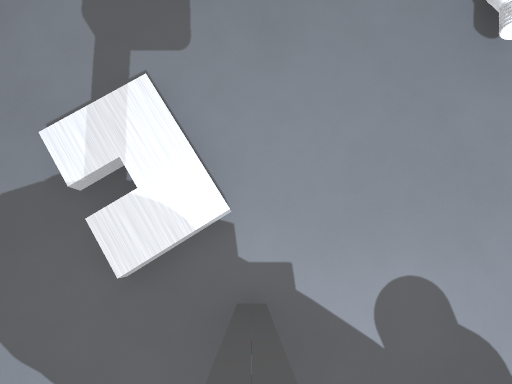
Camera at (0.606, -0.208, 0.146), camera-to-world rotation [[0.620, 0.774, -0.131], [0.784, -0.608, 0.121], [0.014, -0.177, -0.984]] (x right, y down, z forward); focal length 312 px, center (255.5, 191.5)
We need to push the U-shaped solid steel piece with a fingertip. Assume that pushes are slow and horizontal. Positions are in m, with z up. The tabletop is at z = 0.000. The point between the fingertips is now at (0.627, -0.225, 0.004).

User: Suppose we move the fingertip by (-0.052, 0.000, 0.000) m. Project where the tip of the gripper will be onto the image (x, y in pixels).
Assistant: (180, 216)

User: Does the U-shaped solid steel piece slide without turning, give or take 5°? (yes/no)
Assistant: yes

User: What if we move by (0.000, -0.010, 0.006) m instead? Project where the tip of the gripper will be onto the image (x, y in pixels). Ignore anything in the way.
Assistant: (232, 329)
